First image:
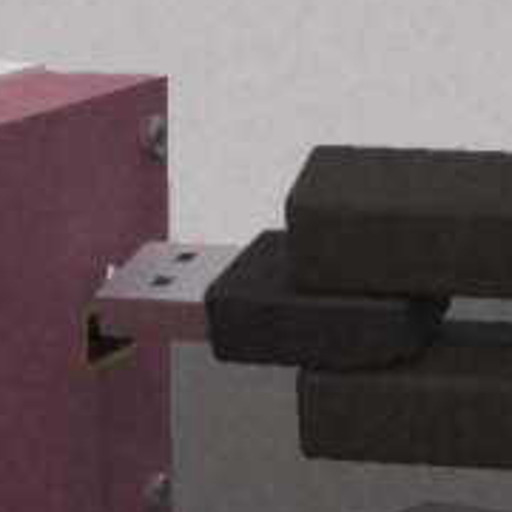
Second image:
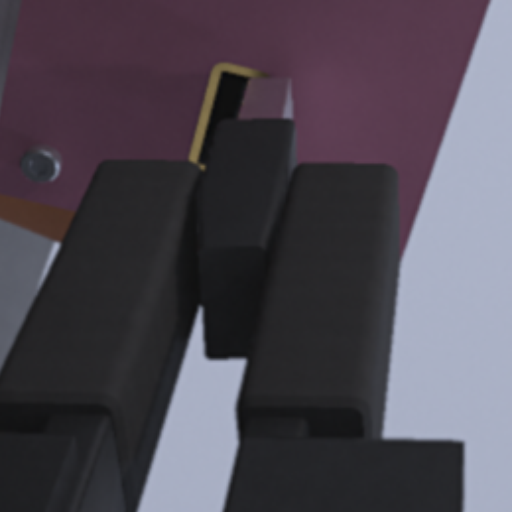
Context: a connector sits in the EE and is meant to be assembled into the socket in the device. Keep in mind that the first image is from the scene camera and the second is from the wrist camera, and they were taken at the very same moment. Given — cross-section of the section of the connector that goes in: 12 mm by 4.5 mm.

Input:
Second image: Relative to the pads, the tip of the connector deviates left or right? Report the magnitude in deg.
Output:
left, 5 degrees
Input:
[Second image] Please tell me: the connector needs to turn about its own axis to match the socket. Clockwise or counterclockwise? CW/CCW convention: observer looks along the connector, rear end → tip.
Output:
clockwise
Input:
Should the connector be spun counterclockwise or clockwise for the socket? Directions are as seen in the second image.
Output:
Clockwise
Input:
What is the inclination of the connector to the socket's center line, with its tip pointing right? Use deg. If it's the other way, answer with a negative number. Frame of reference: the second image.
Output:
-1
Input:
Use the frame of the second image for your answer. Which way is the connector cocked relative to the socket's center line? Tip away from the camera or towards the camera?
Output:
away
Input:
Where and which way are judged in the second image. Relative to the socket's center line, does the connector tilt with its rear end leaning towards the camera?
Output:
yes
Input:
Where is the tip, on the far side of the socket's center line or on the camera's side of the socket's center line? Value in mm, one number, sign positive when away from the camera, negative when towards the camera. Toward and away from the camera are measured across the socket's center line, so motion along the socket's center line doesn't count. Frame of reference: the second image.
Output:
-1.9
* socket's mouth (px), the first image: (111, 329)
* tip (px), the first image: (123, 287)
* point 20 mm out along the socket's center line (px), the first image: (310, 340)
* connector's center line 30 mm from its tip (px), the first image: (416, 304)
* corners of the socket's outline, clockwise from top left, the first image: (87, 316), (134, 294), (135, 342), (88, 366)
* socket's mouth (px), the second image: (230, 122)
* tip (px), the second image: (271, 128)
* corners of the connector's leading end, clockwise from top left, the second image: (248, 77), (291, 76), (294, 178), (252, 179)
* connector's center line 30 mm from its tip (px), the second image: (236, 294)
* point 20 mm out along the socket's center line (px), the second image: (193, 239)
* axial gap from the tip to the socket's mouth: 2.0 mm
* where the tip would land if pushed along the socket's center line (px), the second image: (274, 118)
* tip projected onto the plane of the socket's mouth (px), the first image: (104, 286)
